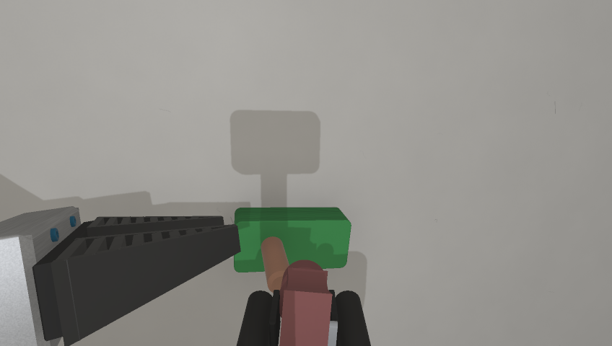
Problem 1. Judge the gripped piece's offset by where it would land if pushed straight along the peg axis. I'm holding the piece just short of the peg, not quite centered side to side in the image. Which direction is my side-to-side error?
Rightward.

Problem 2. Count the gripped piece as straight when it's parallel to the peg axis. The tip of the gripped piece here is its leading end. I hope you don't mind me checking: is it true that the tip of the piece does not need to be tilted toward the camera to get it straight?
No

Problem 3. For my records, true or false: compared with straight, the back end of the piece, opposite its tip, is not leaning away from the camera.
True

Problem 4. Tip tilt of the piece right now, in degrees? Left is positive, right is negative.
-8°

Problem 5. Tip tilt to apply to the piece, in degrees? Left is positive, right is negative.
+8°

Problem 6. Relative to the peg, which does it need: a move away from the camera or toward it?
away

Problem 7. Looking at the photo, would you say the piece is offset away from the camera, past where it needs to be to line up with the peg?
No

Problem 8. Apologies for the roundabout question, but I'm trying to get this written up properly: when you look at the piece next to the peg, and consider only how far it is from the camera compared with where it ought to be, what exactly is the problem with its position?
It's too close to the camera
